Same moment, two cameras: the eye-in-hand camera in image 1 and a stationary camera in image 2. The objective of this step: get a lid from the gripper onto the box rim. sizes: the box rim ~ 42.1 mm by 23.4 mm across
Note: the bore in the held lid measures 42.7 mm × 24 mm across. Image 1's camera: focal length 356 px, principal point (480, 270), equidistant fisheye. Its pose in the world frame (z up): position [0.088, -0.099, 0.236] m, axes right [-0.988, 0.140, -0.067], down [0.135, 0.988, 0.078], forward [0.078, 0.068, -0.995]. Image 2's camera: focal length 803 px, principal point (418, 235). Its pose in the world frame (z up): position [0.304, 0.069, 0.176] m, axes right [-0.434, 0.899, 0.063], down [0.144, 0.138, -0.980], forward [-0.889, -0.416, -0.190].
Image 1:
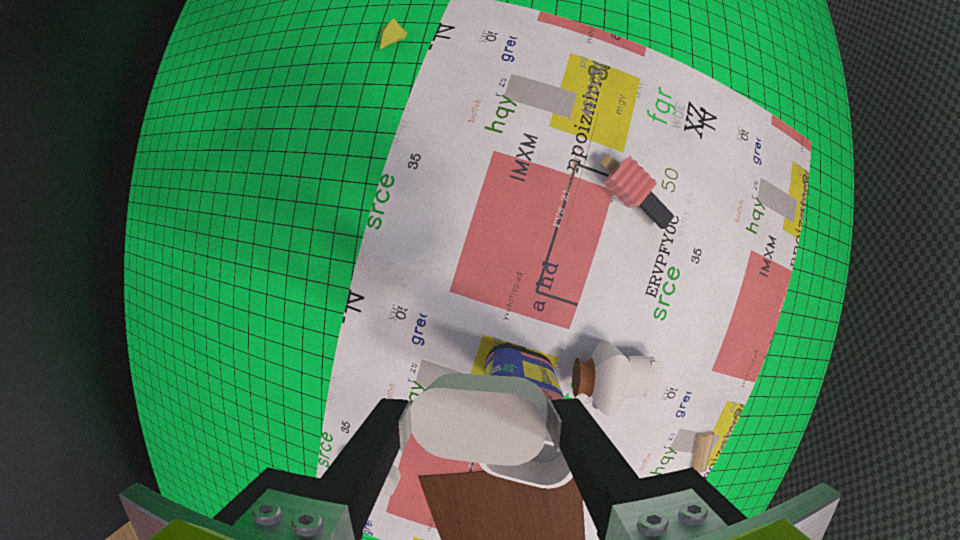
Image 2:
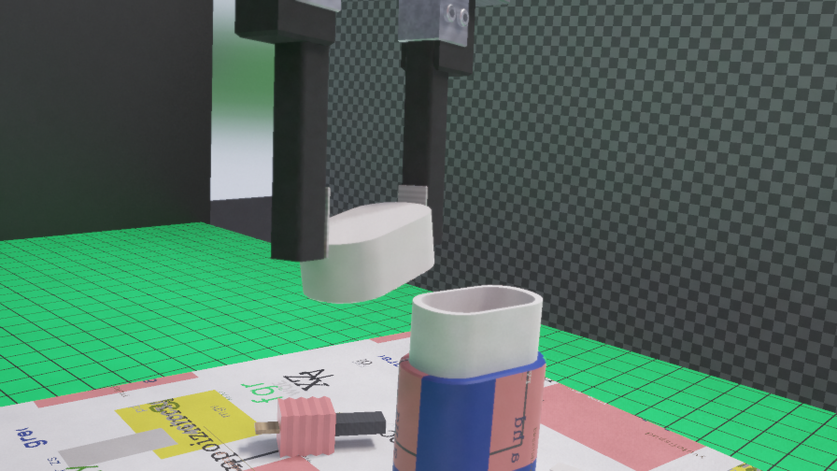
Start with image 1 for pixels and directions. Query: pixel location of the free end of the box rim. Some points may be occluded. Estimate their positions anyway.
(529, 461)
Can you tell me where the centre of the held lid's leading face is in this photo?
(485, 408)
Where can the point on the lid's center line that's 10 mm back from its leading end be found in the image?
(479, 419)
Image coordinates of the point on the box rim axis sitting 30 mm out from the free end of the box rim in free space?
(533, 510)
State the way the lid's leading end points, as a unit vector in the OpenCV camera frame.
[0.21, -0.02, 0.98]
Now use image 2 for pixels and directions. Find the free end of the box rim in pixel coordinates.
(479, 299)
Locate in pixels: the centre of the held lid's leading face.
(370, 276)
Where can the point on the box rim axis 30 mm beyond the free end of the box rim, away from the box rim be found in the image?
(487, 198)
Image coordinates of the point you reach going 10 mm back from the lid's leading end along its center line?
(368, 243)
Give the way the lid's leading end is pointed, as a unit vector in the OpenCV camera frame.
[0.07, 0.96, 0.28]
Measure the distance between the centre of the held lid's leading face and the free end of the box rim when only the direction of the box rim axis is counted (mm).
4.7
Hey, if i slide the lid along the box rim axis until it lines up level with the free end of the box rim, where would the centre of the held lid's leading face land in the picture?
(370, 291)
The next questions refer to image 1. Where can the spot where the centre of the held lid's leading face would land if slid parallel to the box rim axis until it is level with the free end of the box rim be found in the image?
(486, 403)
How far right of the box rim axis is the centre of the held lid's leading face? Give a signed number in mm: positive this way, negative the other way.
-16.4
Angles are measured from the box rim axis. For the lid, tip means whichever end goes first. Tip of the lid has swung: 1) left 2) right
2
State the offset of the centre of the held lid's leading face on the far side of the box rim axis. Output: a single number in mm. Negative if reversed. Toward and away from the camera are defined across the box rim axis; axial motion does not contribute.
-27.7
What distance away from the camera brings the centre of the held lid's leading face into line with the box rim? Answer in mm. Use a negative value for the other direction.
27.7
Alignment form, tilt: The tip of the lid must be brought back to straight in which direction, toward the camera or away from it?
The tip must be brought back 4° toward the camera.
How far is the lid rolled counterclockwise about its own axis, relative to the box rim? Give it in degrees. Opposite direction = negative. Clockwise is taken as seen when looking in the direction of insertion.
19
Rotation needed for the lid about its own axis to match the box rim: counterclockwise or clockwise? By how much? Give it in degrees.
19° clockwise
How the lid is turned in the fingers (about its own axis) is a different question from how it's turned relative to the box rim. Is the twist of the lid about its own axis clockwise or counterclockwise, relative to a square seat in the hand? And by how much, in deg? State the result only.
0°
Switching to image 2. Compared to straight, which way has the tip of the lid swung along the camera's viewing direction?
Away from the camera
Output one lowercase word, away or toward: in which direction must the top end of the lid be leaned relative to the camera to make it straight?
away
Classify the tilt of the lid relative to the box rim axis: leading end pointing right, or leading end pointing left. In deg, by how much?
7° right
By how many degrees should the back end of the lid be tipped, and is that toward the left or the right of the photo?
7°, toward the right.
